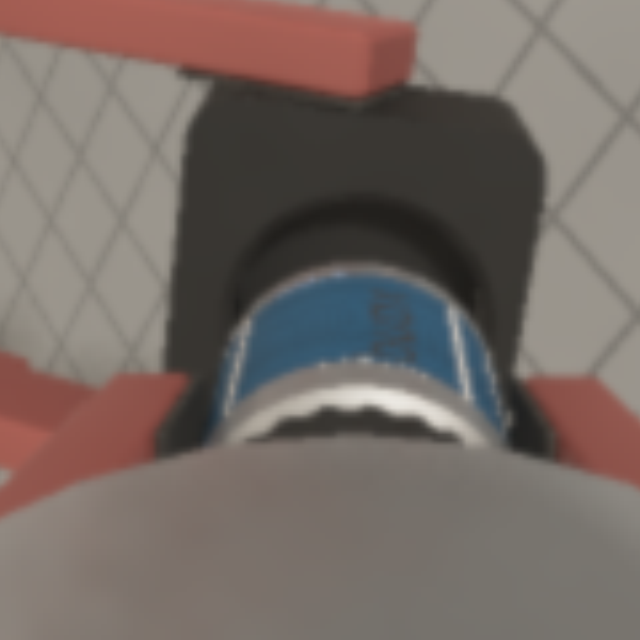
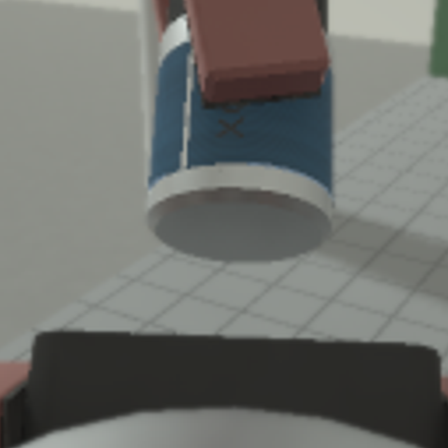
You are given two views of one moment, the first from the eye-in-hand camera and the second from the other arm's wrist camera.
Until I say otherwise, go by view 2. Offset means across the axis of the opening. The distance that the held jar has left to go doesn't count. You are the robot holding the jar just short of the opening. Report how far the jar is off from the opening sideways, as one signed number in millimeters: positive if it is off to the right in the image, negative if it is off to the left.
-1.8 mm

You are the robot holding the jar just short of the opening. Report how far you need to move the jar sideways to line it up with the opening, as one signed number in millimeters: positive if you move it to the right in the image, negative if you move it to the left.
+1.8 mm
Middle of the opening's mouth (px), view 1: (357, 324)
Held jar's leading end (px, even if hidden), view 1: (356, 387)
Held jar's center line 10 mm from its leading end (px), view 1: (356, 418)
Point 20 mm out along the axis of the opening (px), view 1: (357, 374)
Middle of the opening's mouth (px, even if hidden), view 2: (241, 377)
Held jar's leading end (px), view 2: (238, 235)
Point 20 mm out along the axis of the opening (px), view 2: (245, 276)
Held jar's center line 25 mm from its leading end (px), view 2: (243, 124)
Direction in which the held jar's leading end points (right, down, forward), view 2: [-0.04, 0.93, -0.36]
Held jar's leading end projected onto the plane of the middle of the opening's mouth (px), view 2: (232, 376)
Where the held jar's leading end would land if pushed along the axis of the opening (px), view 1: (357, 314)
